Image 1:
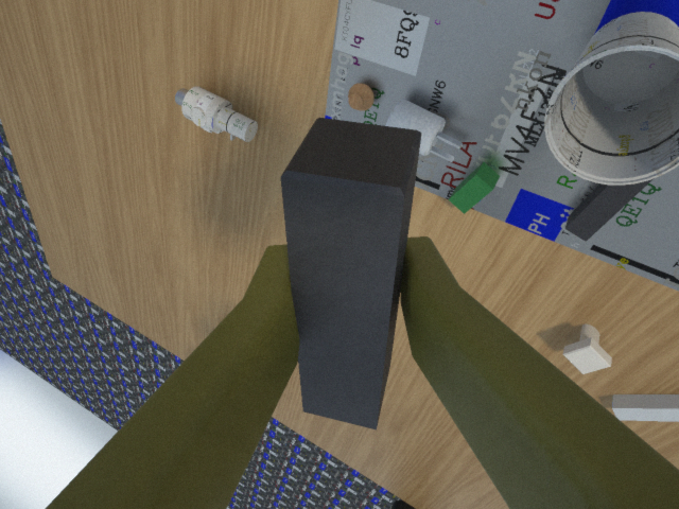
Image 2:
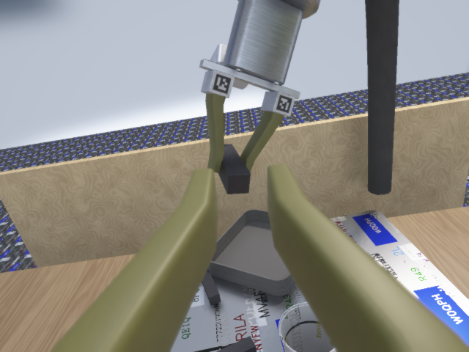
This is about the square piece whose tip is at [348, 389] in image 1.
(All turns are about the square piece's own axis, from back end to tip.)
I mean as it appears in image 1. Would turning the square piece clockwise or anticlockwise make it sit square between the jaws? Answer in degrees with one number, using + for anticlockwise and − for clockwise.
16
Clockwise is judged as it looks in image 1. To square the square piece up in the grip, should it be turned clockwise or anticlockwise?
Anticlockwise
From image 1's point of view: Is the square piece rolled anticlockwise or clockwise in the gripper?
Clockwise
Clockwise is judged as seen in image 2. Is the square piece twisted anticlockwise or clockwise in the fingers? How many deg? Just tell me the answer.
16° anticlockwise
